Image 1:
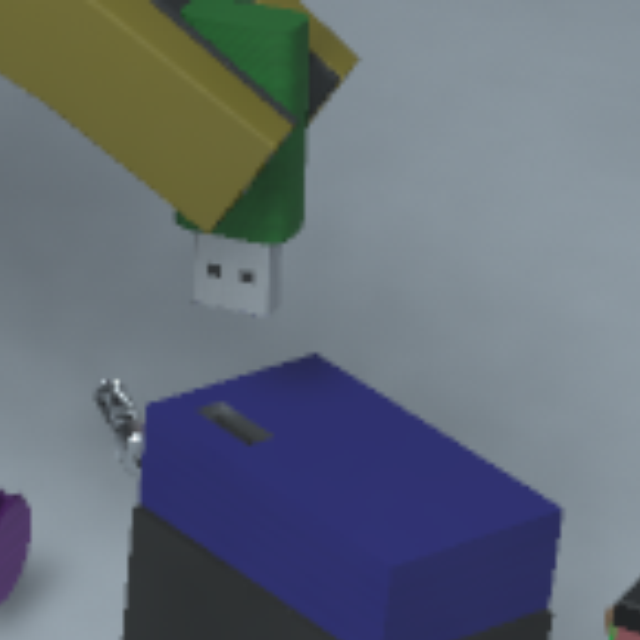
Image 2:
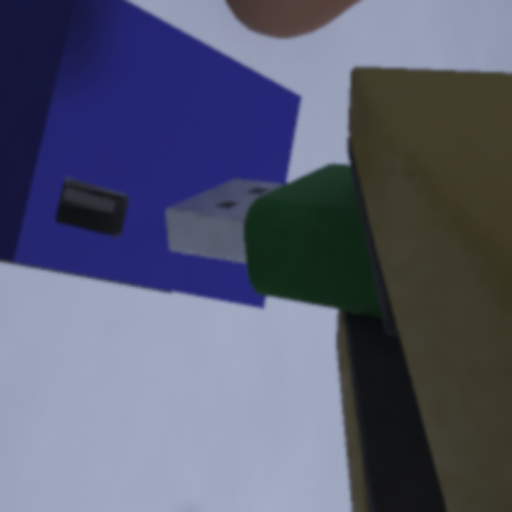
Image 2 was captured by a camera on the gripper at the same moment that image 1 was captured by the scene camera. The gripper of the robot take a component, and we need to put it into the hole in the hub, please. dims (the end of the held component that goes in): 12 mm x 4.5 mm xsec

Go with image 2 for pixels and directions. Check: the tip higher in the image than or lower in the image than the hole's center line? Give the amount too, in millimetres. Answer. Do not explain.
Higher, 1.3 mm
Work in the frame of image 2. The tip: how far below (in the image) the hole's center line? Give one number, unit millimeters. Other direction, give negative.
-1.3
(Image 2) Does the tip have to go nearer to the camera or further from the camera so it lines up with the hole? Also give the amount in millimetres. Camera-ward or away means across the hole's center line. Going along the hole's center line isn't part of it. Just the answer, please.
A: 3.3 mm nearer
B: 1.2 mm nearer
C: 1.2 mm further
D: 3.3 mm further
D
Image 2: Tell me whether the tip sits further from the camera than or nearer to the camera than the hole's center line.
Nearer
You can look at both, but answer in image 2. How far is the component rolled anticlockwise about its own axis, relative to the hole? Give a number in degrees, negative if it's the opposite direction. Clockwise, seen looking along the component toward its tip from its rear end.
26
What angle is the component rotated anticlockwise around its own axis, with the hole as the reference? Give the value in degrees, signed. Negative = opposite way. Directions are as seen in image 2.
26
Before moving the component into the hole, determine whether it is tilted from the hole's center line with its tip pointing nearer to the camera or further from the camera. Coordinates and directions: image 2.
Further
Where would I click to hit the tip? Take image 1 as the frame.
(236, 305)
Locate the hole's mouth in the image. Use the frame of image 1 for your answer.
(234, 423)
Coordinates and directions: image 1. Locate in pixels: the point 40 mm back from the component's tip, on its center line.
(244, 37)
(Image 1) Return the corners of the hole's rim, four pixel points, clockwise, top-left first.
(194, 409), (221, 401), (275, 437), (248, 445)
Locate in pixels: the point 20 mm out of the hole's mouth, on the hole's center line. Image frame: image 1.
(246, 299)
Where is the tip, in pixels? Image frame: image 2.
(202, 213)
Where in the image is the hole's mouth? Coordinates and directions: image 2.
(93, 208)
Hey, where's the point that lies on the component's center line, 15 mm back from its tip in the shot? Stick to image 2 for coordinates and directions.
(320, 229)
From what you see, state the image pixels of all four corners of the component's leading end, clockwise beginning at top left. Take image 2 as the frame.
(163, 208), (234, 178), (237, 217), (167, 251)
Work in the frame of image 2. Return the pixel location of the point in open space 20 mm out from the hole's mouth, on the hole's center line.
(237, 230)
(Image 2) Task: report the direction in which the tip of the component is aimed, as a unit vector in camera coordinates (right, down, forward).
[-0.79, 0.00, 0.61]
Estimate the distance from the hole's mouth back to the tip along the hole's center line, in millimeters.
17.3 mm
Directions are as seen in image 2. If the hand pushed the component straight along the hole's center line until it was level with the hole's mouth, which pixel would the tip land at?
(78, 194)
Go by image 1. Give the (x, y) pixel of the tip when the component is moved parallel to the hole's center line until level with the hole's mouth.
(226, 412)
